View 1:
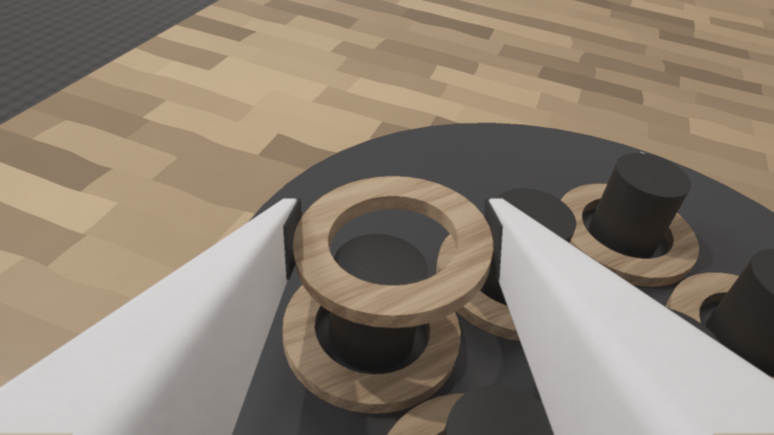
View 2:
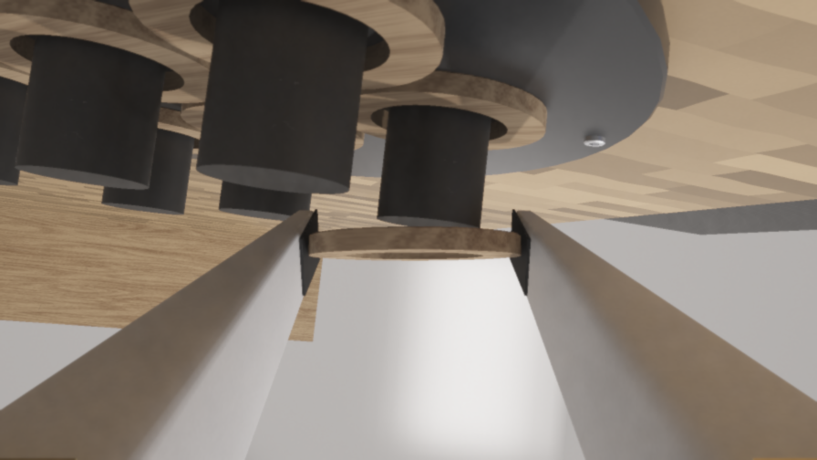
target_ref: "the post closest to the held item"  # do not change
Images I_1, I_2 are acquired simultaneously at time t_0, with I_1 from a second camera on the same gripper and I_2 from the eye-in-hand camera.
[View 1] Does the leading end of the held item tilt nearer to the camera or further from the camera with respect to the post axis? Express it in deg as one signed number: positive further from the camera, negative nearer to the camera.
+1.1
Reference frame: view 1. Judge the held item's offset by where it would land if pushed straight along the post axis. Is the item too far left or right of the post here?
right
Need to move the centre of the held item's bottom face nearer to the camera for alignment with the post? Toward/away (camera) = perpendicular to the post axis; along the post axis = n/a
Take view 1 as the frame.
yes
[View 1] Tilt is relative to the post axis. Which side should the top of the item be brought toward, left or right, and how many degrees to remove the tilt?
Right, 6.1°
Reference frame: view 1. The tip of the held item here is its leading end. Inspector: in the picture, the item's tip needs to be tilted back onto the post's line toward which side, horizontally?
Left
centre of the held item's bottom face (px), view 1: (393, 250)
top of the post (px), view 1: (380, 266)
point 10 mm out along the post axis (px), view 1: (384, 236)
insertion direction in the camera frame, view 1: [-0.11, 0.75, 0.65]
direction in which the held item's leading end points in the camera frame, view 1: [0.00, 0.75, 0.67]
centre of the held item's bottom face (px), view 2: (414, 236)
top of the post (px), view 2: (428, 224)
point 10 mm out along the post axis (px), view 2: (423, 268)
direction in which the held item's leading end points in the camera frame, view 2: [0.00, -1.00, 0.09]
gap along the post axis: 2.9 mm
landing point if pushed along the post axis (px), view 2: (416, 224)
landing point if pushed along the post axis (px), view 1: (391, 258)
